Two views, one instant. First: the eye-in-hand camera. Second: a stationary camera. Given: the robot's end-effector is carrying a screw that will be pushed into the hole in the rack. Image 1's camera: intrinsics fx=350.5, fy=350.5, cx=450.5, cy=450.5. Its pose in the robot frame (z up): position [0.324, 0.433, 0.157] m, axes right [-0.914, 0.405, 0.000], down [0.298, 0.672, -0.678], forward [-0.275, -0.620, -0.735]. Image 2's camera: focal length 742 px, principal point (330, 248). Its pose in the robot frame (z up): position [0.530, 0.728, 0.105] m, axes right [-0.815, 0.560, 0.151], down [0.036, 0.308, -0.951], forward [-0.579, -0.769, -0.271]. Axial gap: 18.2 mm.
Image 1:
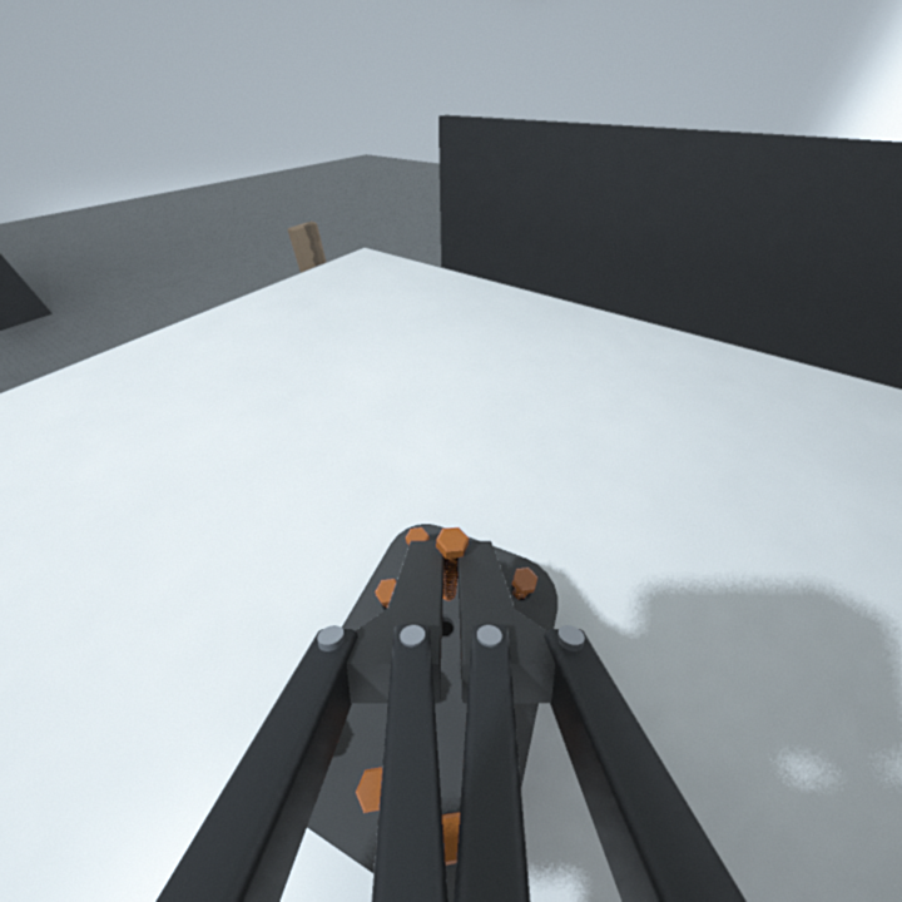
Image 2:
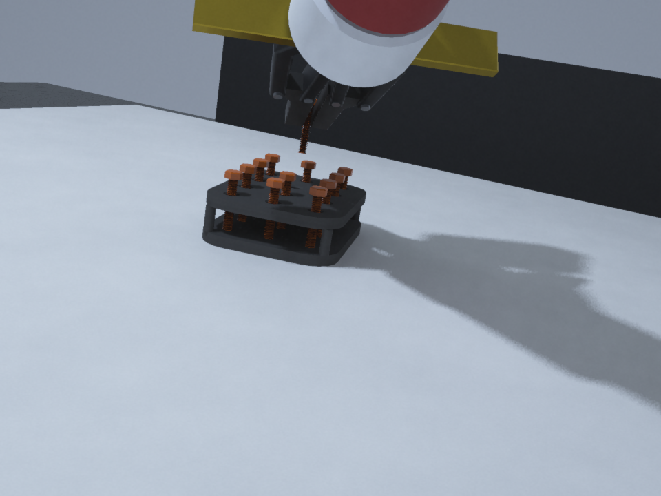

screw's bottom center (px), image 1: (448, 593)
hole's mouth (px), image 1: (445, 625)
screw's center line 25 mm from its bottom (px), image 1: (452, 548)
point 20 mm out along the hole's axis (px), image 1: (444, 606)
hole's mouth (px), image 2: (296, 187)
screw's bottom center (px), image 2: (302, 153)
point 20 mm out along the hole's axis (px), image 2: (301, 151)
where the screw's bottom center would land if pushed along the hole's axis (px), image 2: (297, 185)
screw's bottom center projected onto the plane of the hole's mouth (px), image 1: (448, 612)

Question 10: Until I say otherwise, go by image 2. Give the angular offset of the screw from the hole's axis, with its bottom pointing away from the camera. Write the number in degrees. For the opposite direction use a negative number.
-8

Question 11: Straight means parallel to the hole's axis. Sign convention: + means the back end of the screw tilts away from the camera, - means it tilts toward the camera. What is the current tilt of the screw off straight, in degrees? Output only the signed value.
+8

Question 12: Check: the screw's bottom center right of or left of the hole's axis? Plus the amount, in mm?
right, 0.5 mm

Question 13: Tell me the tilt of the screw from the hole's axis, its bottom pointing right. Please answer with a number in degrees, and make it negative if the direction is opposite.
-1

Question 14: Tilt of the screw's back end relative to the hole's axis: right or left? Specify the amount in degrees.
right, 1°

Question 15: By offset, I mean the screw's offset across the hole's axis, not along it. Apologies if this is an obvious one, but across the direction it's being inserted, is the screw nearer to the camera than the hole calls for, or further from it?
further

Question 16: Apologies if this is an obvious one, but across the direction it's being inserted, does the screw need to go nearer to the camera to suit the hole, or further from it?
nearer
